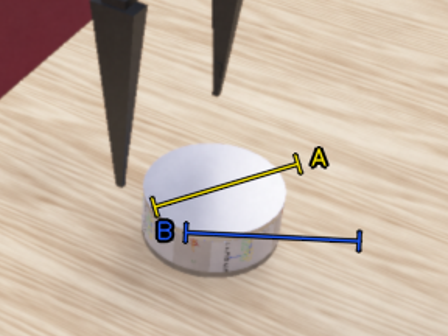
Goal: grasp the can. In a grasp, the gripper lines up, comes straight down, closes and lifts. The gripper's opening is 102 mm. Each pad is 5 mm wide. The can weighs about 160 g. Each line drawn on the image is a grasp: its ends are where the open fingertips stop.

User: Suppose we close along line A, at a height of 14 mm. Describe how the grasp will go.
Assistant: A finger hits the can on the way in.
